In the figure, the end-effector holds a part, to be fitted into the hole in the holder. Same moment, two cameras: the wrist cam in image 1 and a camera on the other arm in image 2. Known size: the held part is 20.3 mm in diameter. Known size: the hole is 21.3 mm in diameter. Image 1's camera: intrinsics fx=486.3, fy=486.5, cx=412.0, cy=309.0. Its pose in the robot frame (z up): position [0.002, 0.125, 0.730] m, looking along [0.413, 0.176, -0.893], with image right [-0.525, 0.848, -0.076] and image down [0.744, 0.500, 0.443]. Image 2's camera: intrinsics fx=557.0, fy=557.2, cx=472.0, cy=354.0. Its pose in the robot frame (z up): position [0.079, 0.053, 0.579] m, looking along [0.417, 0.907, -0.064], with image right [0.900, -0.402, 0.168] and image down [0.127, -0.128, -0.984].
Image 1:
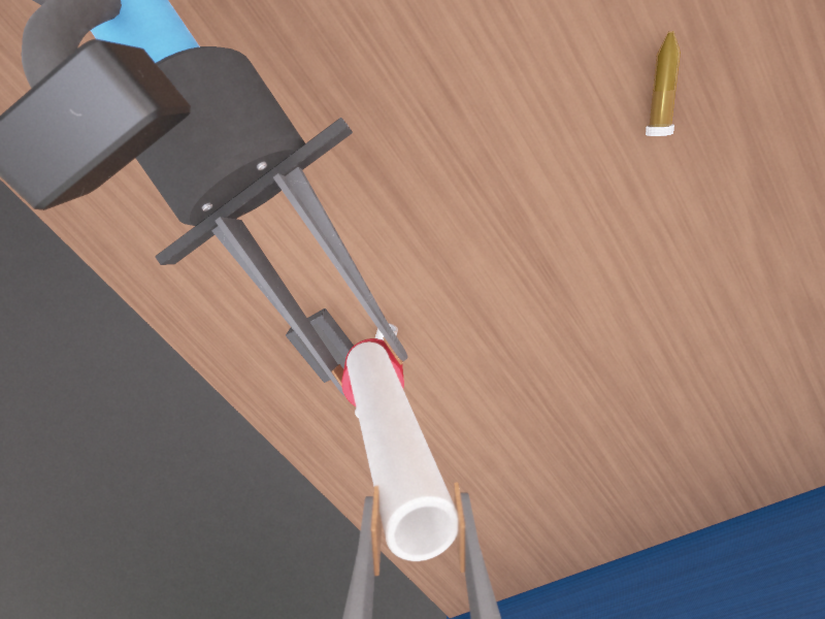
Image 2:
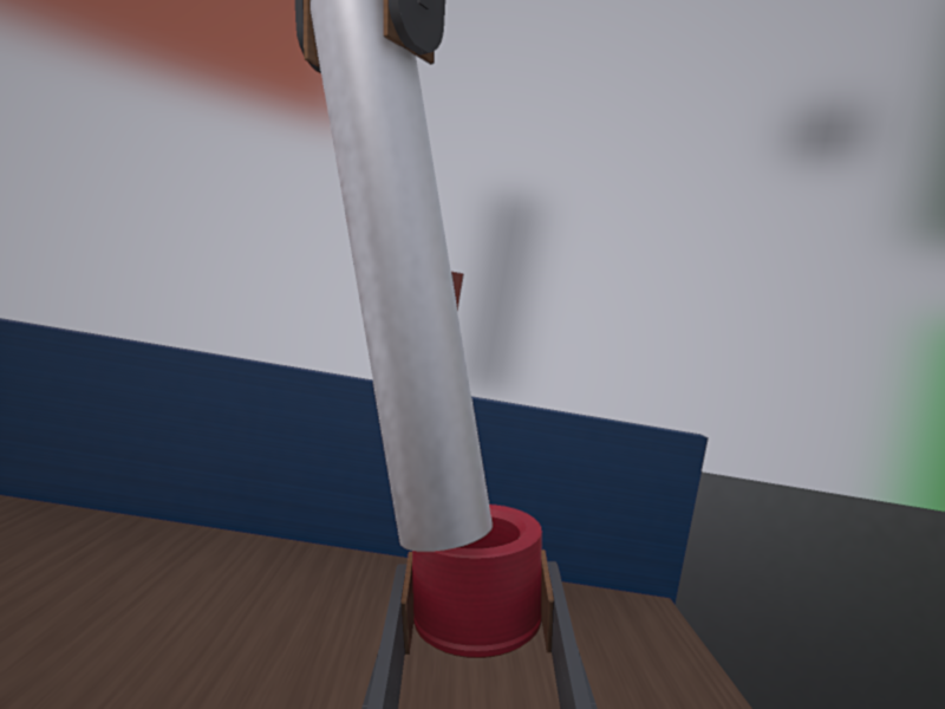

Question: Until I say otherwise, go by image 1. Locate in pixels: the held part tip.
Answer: [367, 361]
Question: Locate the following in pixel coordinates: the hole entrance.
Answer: [373, 384]
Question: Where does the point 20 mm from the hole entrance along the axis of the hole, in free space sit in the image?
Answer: [372, 404]
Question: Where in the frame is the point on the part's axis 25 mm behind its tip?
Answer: [375, 384]
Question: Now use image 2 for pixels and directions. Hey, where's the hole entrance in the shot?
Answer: [476, 527]
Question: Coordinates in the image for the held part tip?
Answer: [446, 532]
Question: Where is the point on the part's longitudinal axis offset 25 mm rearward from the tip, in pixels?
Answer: [427, 419]
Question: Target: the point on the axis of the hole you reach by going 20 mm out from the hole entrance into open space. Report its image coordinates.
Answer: [475, 446]
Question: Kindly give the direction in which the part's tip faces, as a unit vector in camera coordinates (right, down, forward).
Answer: [0.16, 0.99, 0.03]
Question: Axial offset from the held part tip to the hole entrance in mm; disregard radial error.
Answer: 4 mm
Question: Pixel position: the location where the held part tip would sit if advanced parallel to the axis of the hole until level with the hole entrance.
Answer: [446, 551]
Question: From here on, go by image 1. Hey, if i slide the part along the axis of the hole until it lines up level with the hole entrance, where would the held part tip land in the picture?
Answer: [368, 357]
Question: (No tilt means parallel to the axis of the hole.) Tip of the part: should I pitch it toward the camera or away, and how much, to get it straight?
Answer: Toward, 2°
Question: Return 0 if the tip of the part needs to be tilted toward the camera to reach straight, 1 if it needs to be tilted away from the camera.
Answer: 0
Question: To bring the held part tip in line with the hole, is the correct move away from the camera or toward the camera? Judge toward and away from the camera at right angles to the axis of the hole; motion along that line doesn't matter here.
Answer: Away
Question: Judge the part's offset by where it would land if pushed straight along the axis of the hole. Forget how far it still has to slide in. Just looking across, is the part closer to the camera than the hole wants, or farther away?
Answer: closer
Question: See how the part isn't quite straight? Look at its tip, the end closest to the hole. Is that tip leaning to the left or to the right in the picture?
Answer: Left
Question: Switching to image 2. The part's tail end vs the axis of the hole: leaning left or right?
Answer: Left
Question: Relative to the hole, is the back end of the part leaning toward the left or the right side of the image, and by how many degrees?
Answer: Toward the left side, 8 degrees
